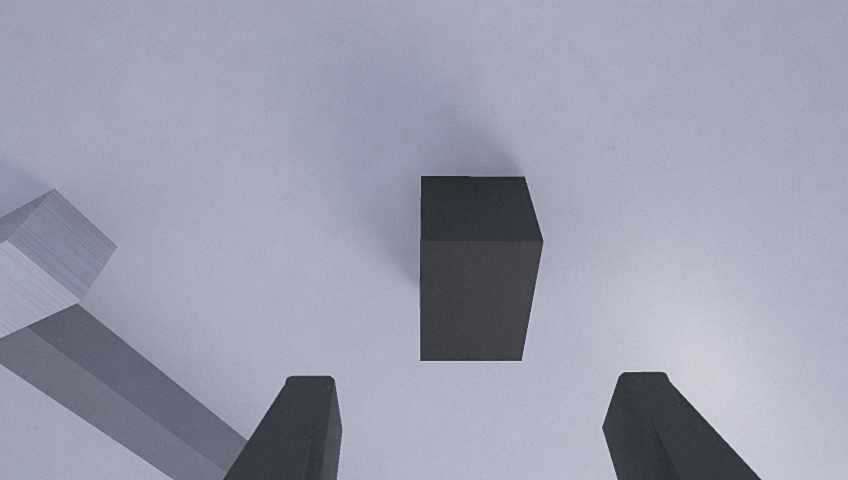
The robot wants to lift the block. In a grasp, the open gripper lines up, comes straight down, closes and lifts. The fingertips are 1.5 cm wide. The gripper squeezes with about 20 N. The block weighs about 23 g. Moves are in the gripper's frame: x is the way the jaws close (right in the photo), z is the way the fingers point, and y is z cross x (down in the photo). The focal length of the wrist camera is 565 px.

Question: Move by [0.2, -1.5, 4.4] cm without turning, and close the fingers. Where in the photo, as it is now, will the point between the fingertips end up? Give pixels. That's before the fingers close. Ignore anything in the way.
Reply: [469, 202]

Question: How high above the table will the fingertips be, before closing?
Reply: 1.1 cm

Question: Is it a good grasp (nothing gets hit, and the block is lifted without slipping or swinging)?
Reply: Yes

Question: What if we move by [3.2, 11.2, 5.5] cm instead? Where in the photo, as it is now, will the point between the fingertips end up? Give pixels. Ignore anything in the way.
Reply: [530, 458]

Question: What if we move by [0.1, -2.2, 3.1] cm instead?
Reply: [472, 206]

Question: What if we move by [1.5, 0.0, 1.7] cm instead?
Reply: [539, 333]

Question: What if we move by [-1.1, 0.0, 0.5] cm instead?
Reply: [412, 381]

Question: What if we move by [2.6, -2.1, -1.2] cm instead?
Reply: [666, 380]

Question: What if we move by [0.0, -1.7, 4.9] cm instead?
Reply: [461, 182]

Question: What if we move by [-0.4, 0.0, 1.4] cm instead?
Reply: [449, 344]
